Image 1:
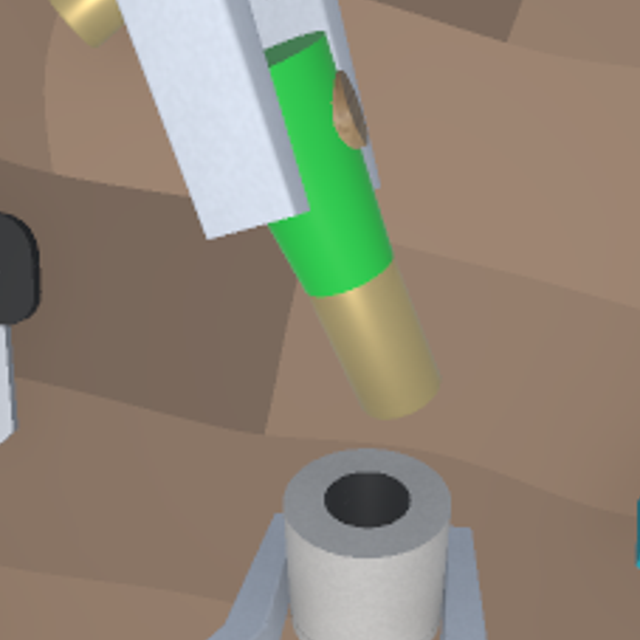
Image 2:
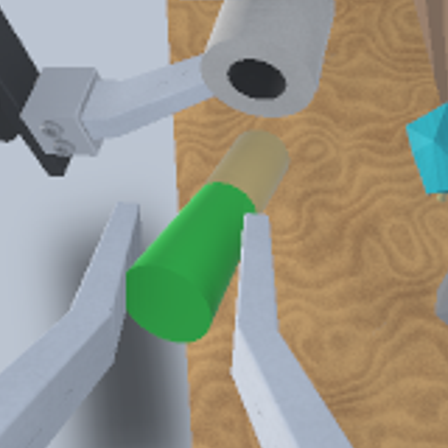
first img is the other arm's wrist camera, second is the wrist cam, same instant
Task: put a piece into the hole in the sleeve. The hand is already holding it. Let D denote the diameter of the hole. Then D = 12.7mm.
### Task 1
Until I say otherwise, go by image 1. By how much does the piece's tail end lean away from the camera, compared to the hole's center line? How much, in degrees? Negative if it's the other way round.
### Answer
-1
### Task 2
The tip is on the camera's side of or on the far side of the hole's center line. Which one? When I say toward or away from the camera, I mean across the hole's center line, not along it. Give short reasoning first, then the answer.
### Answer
Image 1: tip at (401, 393), hole at (367, 498)
Image 2: tip at (262, 154), hole at (256, 80)
Let g be the gap along the axis, d the offset away from image 1's camera, and s the offset to the right in image 1
s ≈ 4.4 mm
In image 1 it looks 14.4 mm out along the axis: 0.76 g + 0.65 d - 0.02 s = 14.4
In image 2 it looks 13.6 mm out along the axis: 0.78 g - 0.29 d + 0.56 s = 13.6
Solving: g = 15.7 mm, d = 3.9 mm
Answer: far side
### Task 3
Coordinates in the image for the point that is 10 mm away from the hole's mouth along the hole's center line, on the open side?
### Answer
(368, 443)
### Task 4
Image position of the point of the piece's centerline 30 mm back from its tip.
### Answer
(314, 190)
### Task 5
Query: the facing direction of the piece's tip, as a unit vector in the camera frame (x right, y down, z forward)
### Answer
[0.35, 0.76, 0.55]
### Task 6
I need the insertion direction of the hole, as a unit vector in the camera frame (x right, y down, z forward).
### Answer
[-0.02, 0.82, 0.58]
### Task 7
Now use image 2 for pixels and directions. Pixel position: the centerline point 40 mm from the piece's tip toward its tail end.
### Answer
(177, 285)
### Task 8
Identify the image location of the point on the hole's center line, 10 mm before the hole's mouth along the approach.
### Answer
(244, 117)
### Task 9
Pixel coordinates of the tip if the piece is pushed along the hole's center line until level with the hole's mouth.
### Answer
(279, 94)
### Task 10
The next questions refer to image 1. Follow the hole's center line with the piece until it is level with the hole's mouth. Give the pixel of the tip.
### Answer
(398, 482)
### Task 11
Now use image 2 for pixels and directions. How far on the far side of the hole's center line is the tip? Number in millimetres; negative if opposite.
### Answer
2.3
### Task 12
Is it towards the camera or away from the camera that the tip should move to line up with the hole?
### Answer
towards
